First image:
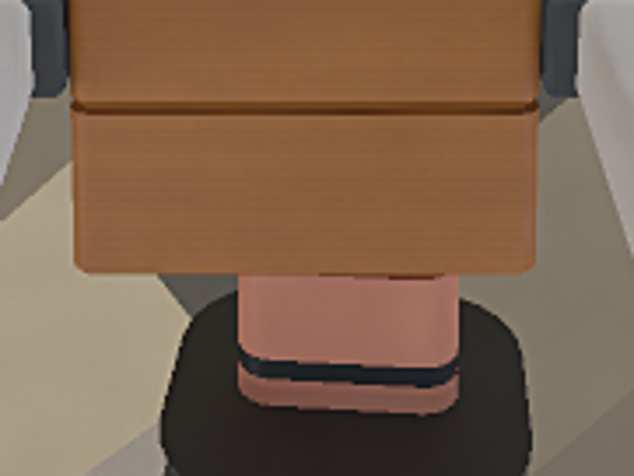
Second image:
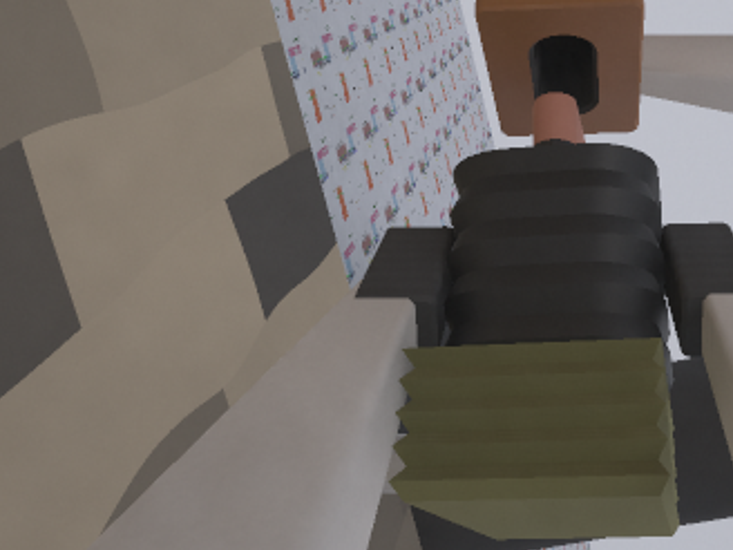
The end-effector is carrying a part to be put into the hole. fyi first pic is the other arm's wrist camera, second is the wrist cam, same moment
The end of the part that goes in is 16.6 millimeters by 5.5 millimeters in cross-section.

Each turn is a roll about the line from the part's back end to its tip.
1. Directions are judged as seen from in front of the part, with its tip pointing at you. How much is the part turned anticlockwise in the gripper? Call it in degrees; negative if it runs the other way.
-8
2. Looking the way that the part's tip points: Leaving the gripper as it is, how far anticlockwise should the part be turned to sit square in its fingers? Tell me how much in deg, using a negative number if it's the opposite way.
-8
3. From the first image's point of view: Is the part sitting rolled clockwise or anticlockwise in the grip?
Clockwise
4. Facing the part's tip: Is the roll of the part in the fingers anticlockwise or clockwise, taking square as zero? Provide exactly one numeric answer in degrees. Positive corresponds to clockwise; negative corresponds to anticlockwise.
8
